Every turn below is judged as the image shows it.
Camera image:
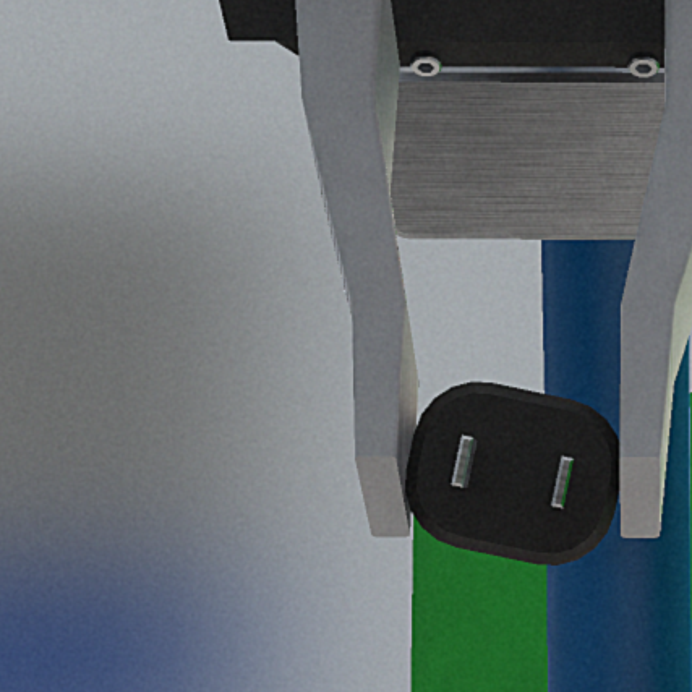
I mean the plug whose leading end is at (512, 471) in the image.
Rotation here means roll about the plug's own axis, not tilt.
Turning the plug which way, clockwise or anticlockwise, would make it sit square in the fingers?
Anticlockwise
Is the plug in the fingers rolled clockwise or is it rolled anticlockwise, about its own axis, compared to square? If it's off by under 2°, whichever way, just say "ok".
Clockwise
